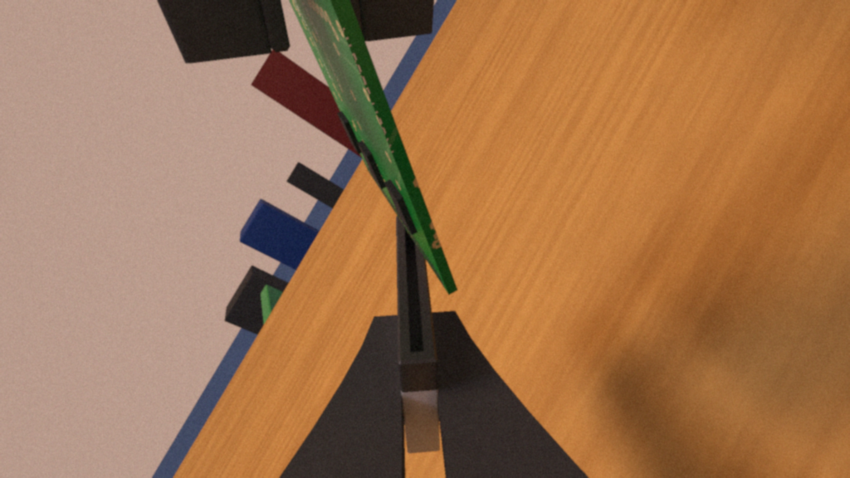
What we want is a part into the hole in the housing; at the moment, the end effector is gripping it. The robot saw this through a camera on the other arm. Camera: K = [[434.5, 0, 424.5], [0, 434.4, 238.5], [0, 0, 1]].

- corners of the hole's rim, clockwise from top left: [403, 218], [412, 217], [424, 351], [410, 352]
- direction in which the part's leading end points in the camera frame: [0.27, 0.68, 0.68]
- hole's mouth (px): [411, 270]
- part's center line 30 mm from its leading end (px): [341, 72]
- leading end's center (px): [405, 220]
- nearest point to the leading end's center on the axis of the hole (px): [409, 226]

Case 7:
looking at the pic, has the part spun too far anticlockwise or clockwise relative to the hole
anticlockwise

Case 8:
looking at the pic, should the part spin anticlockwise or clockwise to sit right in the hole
clockwise

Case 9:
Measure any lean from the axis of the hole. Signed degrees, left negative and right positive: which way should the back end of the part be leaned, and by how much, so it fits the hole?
+14.7°

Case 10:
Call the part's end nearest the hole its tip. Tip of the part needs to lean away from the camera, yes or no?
No

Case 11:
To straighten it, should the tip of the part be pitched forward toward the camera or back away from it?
The tip should be pitched forward toward the camera.
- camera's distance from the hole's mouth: 8.6 cm
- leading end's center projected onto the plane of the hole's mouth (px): [408, 263]

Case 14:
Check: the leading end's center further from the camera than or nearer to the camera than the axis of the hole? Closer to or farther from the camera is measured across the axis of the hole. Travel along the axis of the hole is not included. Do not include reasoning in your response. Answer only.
further

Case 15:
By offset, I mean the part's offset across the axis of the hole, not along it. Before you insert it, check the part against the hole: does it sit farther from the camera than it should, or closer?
Farther
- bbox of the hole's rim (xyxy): [403, 217, 424, 352]
